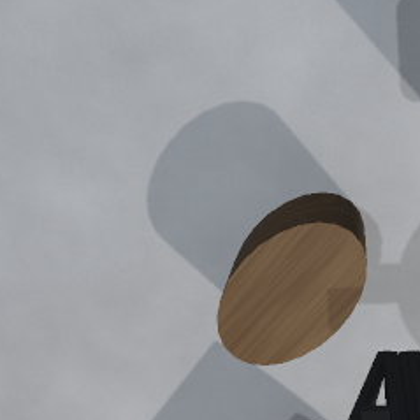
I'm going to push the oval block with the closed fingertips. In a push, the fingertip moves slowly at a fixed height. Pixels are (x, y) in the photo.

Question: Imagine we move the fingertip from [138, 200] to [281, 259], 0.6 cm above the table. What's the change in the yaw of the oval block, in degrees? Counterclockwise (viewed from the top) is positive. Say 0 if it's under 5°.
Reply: 0

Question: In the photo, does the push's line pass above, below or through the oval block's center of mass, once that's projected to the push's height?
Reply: Through it

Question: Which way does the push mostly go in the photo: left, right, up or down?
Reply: right
